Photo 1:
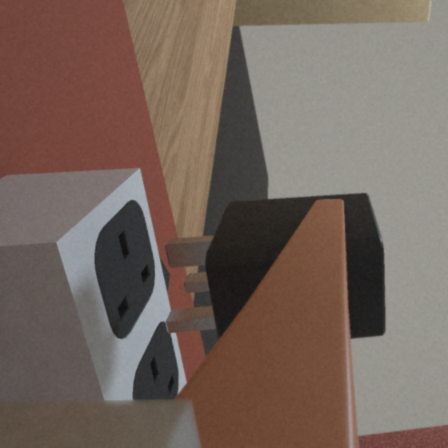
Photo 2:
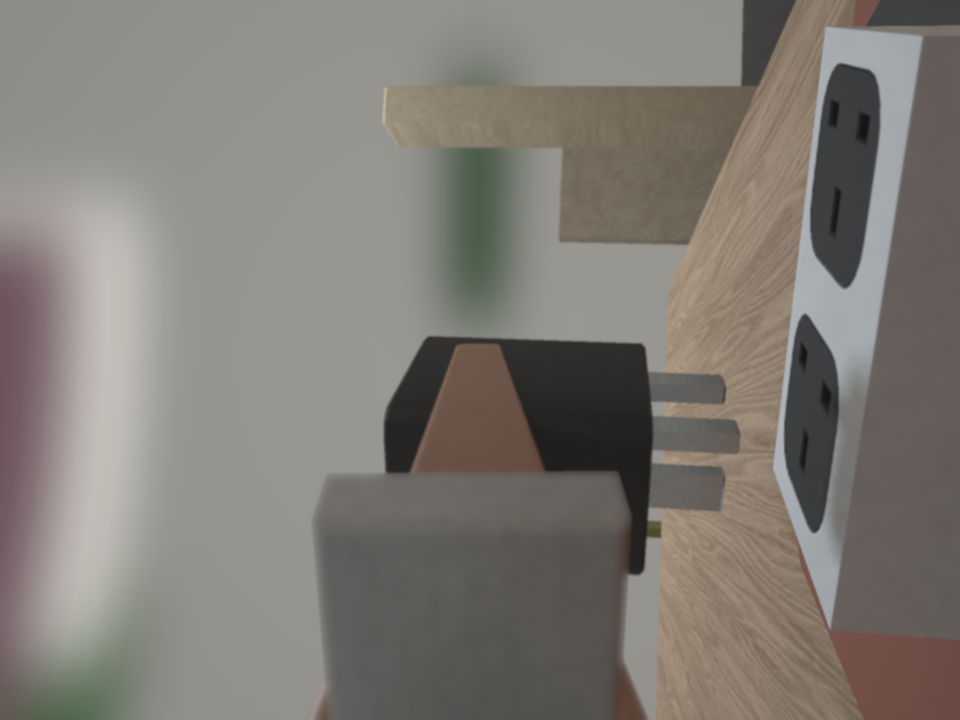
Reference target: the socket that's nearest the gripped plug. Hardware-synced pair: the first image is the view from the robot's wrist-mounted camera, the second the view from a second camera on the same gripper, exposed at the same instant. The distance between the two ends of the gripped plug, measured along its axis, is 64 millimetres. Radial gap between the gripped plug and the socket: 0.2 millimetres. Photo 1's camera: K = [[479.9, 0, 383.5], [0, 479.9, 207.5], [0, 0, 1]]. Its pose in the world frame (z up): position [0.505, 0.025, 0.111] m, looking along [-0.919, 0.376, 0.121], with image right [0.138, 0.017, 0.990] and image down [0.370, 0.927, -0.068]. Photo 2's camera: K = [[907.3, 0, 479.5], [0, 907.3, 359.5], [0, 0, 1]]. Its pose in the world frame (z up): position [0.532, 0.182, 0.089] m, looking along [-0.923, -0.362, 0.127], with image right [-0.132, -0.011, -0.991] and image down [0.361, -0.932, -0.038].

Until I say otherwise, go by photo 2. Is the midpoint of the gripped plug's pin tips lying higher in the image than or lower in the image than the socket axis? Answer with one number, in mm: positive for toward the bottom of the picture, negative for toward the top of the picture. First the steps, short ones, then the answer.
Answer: Leading end at [726, 455], socket at [807, 419]
Gap along the axis ≈ 17.8 mm
Pushed straight in, it lands at [820, 460]
Its miss has a component of 40.6 px toward the bottom of the picture
Scale that way ≈ 4.99 px/mm
Offset = 40.6 / 4.99 = 8.1 mm
Final answer: 8.1
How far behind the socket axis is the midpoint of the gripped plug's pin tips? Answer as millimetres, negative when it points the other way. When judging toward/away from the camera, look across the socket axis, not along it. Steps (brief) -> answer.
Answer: Photo 2: leading end at [726, 455], socket at [807, 419]
Photo 1: leading end at [172, 274], socket at [129, 266]
Let g be the gap along the axis, d the offset away from photo 2's camera, and s the offset downward in photo 2
s ≈ 8.1 mm
In photo 2 it looks 14.9 mm out along the axis: 0.98 g + 0.22 d = 14.9
In photo 1 it looks 3.8 mm across the axis (down is positive): -0.79 d - 0.61 s = 3.8
Solving: g = 17.7 mm, d = -11.1 mm
Final answer: -11.1
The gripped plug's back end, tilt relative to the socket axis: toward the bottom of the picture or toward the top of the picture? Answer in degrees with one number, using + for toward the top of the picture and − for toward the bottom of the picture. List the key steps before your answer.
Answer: Leading end at [726, 455]
50 mm back along its center line: [475, 443]
If it were straight, that would be at [475, 443]
The difference has a component of 0.0 px toward the bottom of the picture
At about 4.92 px/mm, that's 0.0 / 4.92 = 0.0 mm
Its back end leans asin(0.0 / 50) = 0° that way
Final answer: 0
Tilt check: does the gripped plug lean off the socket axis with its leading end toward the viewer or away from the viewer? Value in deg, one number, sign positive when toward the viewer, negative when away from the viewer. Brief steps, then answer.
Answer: Leading end at [726, 455]
50 mm back along its center line: [475, 443]
If it were straight, that would be at [475, 443]
The difference has a component of 0.0 px toward the viewer
At about 0.64 px/mm, that's 0.0 / 0.64 = 0.0 mm
Its back end leans asin(0.0 / 50) = 0° that way
Final answer: 0
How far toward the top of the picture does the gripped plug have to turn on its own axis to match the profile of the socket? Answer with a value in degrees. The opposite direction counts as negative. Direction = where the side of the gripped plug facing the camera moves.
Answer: 0
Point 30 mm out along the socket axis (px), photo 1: [221, 258]
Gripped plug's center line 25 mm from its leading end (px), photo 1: [255, 268]
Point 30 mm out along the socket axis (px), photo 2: [660, 412]
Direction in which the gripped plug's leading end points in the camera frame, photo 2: [0.99, 0.04, -0.13]
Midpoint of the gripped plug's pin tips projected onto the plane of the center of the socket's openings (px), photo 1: [112, 279]
